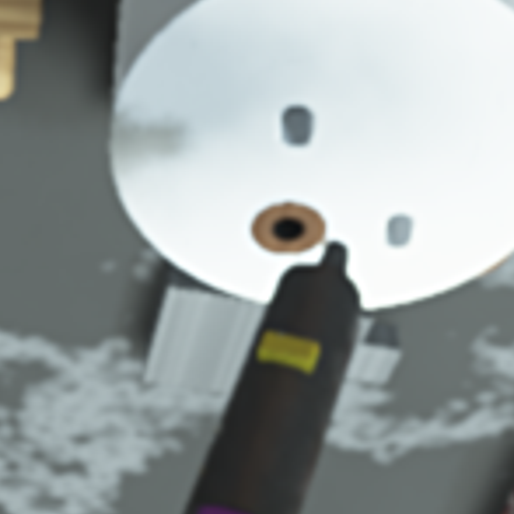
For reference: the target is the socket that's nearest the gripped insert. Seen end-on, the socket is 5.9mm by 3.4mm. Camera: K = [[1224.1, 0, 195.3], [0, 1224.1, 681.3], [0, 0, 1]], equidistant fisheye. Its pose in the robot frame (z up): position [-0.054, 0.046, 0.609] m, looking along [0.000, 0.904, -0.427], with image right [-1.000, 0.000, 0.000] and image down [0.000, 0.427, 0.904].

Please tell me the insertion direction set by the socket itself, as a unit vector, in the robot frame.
[0.00, 0.00, -1.00]
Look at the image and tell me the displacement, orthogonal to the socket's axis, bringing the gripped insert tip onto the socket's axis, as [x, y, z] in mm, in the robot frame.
[2.7, 0.2, 0.0]
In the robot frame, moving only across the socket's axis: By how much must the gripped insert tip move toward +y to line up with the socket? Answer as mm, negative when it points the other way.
0.2
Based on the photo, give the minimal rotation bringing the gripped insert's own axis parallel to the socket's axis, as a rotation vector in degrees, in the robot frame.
[1, -18, 0]
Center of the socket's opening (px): [296, 127]
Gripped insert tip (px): [337, 257]
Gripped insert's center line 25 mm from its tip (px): [260, 467]
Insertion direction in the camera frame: [0.00, -0.90, 0.43]
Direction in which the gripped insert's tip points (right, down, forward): [0.31, -0.87, 0.39]
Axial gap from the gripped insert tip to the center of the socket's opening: 19.4 mm
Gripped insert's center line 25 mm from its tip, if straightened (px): [357, 478]
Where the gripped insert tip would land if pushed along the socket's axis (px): [323, 126]
